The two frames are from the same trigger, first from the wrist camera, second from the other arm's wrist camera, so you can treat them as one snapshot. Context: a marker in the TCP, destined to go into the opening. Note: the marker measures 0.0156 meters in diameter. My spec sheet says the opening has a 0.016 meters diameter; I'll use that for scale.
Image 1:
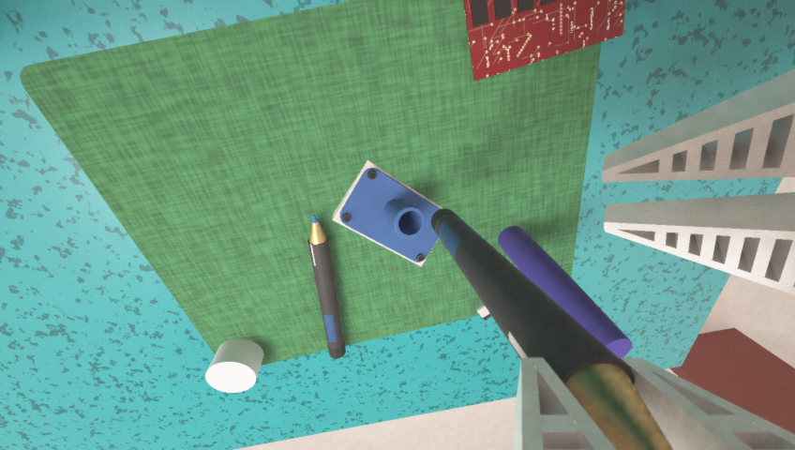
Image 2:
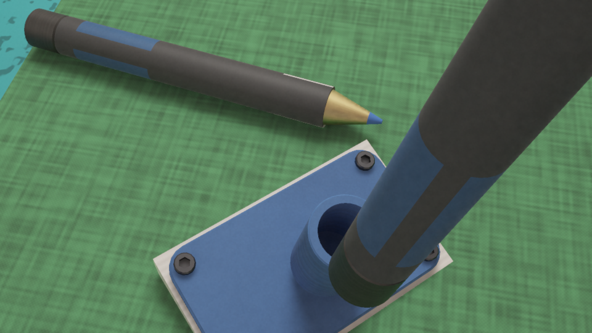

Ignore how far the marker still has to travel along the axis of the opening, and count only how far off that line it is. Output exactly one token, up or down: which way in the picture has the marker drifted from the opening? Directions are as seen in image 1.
up

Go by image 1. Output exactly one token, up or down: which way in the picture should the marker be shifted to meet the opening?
down

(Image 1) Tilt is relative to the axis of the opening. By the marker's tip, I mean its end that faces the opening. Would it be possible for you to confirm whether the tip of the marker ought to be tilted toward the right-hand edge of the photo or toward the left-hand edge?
It ought to be tilted toward the left-hand edge.

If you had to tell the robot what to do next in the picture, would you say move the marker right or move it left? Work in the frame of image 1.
I'd say move it left.
